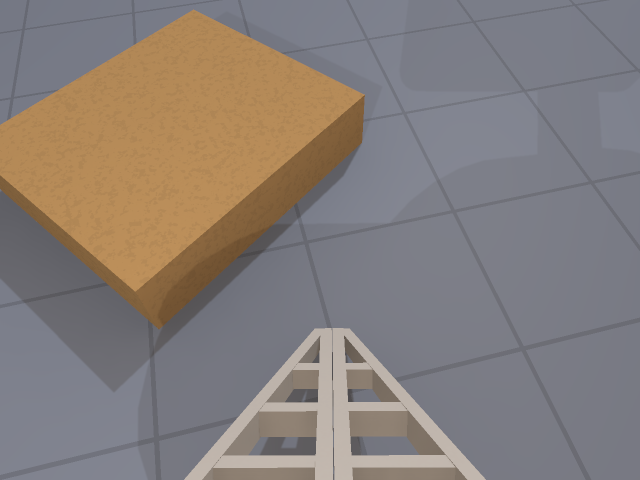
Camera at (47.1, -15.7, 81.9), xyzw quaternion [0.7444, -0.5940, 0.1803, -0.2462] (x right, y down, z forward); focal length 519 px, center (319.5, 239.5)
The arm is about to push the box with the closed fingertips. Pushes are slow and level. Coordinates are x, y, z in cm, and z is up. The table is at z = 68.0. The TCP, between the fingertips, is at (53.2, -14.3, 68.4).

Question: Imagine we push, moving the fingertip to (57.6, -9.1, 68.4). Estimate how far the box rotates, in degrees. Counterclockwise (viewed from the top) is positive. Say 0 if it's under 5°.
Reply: 0

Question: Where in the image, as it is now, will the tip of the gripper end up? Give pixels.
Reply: (211, 190)
